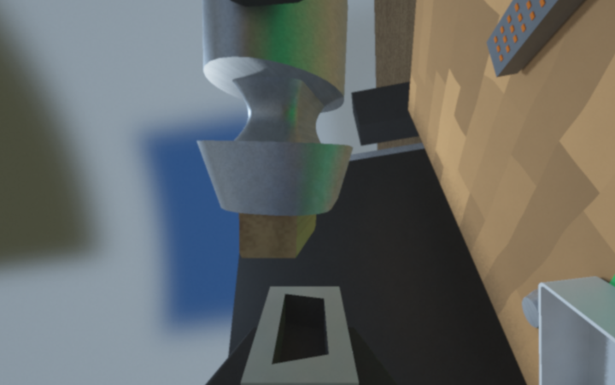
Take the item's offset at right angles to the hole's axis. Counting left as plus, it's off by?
4.0 mm
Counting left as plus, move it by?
-4.0 mm
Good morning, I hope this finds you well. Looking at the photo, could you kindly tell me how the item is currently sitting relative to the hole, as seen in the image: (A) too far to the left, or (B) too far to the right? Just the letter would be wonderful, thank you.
A
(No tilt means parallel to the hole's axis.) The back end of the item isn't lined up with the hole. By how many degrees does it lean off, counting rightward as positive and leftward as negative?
+2°
